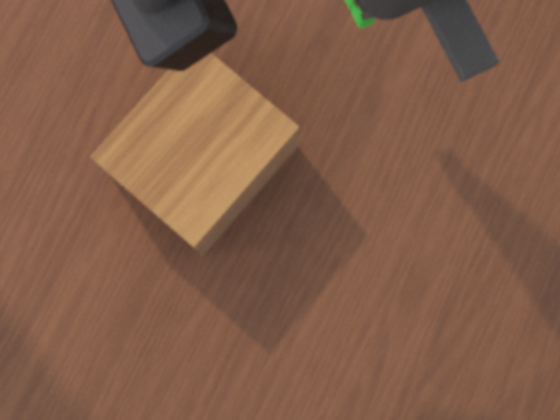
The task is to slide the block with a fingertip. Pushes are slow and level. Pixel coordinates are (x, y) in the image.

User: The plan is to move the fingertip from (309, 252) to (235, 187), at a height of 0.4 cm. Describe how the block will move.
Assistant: It slides along with almost no turn.
